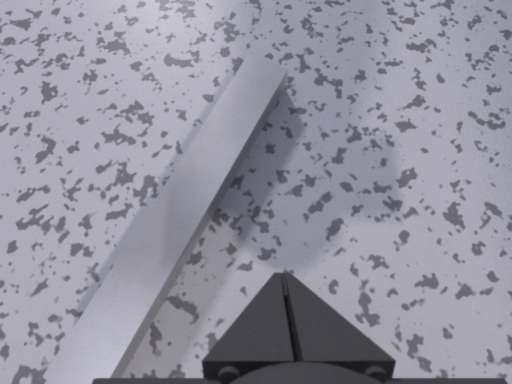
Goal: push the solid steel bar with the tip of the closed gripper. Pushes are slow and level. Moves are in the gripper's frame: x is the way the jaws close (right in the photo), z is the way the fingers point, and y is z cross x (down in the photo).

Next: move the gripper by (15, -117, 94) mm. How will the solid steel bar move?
It slides along with almost no turn.

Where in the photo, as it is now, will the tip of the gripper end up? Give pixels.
(299, 14)
